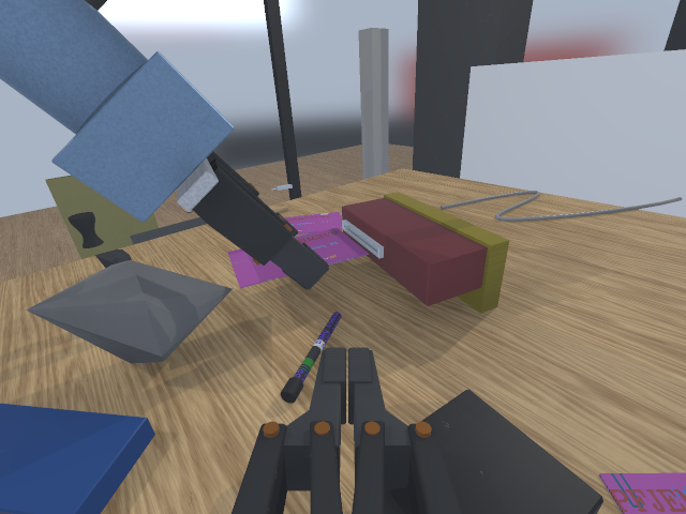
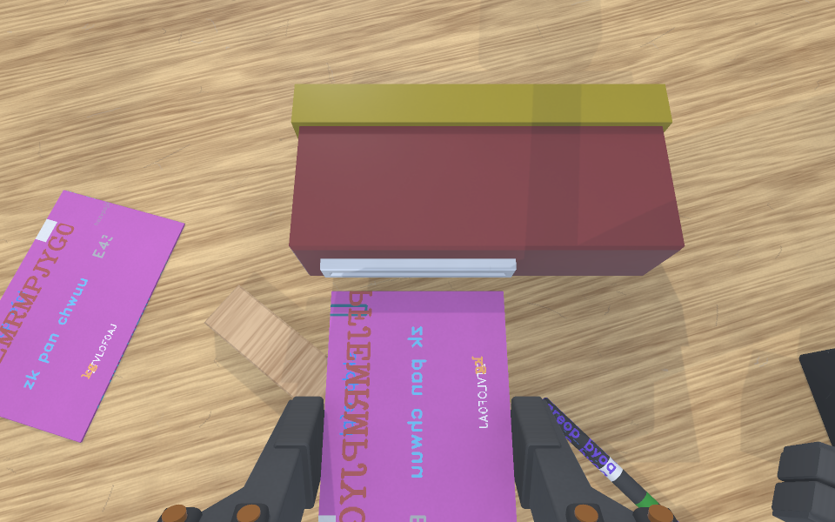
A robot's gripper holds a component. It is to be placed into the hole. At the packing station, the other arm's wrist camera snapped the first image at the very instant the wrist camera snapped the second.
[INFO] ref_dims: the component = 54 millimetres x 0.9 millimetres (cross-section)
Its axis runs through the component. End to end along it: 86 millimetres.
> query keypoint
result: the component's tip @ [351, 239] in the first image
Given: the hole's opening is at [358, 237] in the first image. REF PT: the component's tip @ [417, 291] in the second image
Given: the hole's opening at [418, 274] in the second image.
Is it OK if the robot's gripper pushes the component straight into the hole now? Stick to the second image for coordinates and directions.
Yes. It's lined up and straight, so guide it straight in.
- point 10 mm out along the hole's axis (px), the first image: [346, 240]
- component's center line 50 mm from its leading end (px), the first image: [286, 255]
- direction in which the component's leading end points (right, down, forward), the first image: [0.90, -0.23, 0.36]
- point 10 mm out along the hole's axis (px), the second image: [418, 304]
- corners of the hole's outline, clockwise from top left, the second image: [332, 273], [504, 273], [502, 275], [333, 275]
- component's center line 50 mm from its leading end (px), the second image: [417, 462]
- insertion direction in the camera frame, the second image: [0.00, -0.95, 0.32]
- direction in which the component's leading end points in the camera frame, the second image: [0.00, -0.95, 0.32]
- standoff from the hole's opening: 6 mm
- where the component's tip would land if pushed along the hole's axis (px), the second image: [417, 274]
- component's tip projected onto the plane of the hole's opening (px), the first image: [358, 238]
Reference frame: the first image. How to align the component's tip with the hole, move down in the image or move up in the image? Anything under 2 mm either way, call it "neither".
neither
